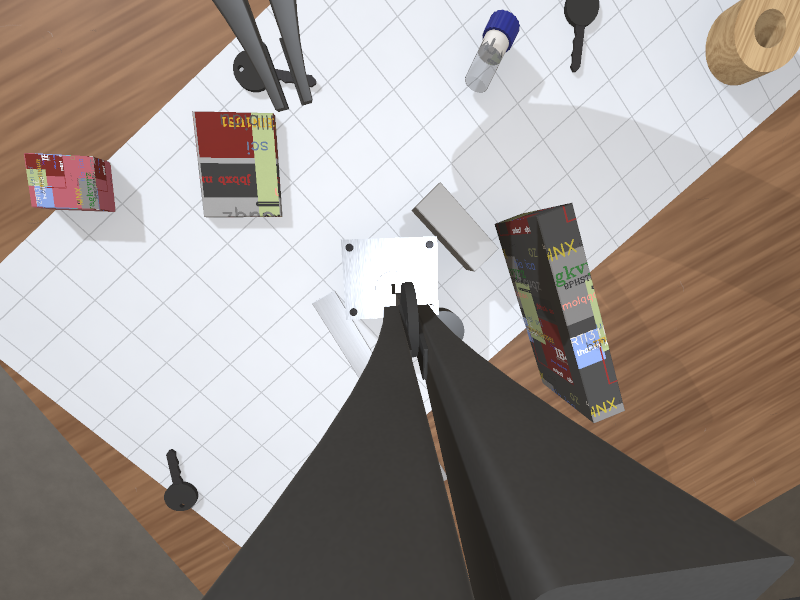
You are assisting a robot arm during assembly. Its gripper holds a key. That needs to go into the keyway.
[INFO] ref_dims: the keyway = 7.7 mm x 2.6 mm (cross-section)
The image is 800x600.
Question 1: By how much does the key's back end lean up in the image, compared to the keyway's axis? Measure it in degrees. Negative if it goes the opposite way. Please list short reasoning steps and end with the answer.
Leading end at (397, 299)
50 mm back along its center line: (411, 324)
If it were straight, that would be at (411, 324)
The difference has a component of 0.2 px up in the image
At about 3.06 px/mm, that's 0.2 / 3.06 = 0.1 mm
Its back end leans asin(0.1 / 50) = 0° that way
=> 0

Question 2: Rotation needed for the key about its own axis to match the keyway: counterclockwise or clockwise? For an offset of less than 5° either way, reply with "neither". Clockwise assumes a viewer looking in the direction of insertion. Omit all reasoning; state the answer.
neither

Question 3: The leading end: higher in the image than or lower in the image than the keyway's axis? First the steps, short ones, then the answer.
Leading end at (397, 299), keyway at (393, 288)
Gap along the axis ≈ 70.1 mm
Pushed straight in, it lands at (388, 282)
Its miss has a component of 6.2 px up in the image
Scale that way ≈ 1.45 px/mm
Offset = 6.2 / 1.45 = 4.3 mm
=> higher

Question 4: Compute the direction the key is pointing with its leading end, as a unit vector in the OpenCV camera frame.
[-0.09, -0.16, 0.98]
